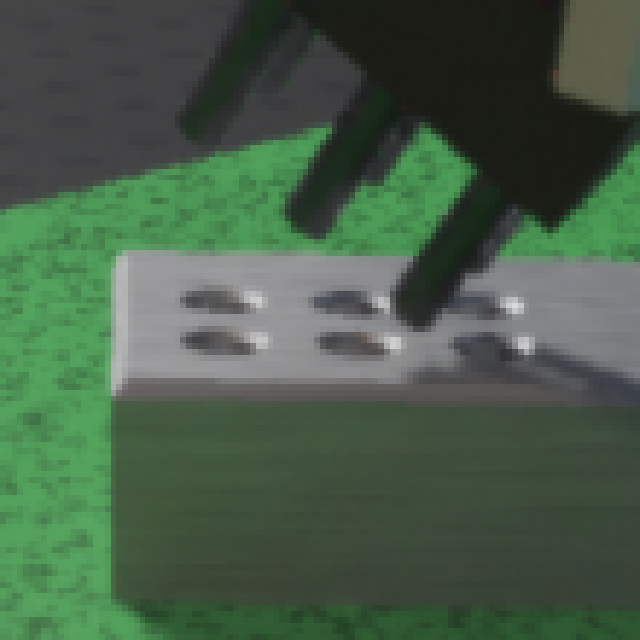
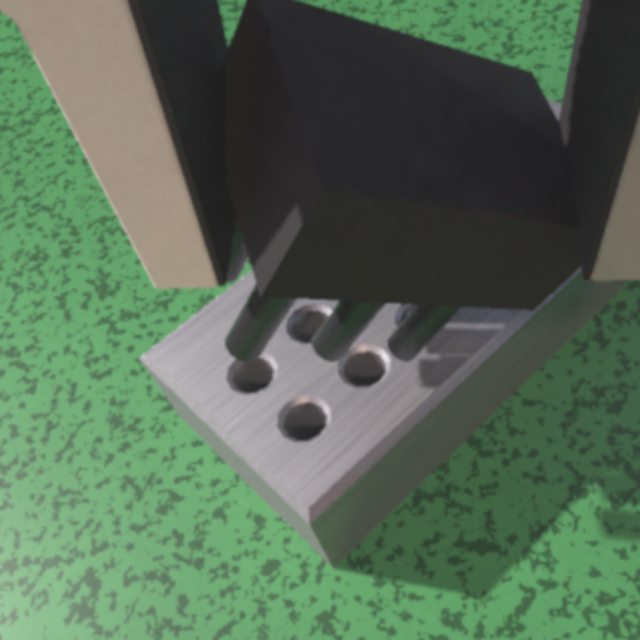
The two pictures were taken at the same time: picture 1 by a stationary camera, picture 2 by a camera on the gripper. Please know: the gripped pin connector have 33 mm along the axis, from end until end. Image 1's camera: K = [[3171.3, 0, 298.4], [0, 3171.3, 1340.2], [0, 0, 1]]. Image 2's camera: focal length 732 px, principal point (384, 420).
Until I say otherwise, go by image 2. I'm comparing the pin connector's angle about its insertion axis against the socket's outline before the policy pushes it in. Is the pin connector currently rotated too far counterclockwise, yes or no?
No.
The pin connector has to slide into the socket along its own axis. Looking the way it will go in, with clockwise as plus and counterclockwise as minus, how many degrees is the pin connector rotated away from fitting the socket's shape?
+25°
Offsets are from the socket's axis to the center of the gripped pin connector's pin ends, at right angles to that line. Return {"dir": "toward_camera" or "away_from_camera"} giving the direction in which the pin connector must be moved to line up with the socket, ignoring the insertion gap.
{"dir": "away_from_camera"}
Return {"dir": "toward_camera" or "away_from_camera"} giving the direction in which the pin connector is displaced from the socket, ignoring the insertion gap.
{"dir": "toward_camera"}
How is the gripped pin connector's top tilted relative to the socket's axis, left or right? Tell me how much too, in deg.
34° right
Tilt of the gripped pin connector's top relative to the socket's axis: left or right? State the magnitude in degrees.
34° right
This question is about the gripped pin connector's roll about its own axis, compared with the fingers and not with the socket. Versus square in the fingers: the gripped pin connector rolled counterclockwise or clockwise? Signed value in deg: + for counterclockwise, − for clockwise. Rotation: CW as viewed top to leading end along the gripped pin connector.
20
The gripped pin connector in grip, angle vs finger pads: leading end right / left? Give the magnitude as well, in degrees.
30° left
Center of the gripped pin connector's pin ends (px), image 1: (334, 193)
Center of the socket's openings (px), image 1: (355, 323)
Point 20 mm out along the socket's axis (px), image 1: (364, 93)
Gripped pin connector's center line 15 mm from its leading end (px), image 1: (419, 63)
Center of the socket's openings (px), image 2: (336, 344)
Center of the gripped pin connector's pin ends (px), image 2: (316, 309)
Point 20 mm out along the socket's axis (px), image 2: (310, 252)
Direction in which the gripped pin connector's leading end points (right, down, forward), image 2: [-0.48, 0.47, 0.74]
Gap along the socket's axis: 11.8 mm
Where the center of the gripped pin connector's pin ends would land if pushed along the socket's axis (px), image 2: (331, 359)
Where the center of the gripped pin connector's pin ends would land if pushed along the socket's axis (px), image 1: (329, 327)
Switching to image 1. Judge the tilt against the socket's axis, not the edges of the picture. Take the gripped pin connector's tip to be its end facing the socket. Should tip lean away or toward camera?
toward
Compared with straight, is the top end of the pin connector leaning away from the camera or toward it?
Toward
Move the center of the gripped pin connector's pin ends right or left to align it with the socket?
Right
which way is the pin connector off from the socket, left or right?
left
